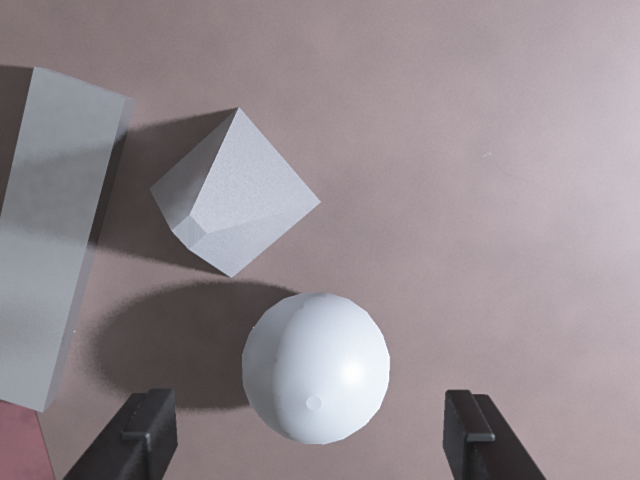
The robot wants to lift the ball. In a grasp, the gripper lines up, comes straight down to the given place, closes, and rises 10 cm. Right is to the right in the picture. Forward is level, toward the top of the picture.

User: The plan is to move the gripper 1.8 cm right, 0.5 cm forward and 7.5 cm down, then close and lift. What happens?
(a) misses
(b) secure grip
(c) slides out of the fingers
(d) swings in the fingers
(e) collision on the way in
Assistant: e

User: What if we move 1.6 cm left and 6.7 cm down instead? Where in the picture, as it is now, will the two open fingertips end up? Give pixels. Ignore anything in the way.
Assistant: (182, 323) and (363, 323)

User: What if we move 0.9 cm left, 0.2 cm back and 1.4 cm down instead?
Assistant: (159, 397) and (401, 397)
